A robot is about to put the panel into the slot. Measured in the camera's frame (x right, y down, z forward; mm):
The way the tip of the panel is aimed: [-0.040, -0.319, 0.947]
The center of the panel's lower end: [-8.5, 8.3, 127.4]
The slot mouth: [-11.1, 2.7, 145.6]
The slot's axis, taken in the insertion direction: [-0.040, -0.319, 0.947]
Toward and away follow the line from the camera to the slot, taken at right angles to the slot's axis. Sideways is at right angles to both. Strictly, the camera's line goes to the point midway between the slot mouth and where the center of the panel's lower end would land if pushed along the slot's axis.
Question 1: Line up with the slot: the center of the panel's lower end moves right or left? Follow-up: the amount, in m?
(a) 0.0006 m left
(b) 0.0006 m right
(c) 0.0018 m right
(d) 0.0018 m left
d
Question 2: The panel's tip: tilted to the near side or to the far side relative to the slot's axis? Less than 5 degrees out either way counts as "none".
none
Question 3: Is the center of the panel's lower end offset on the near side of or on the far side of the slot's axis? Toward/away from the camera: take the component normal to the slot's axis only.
near side
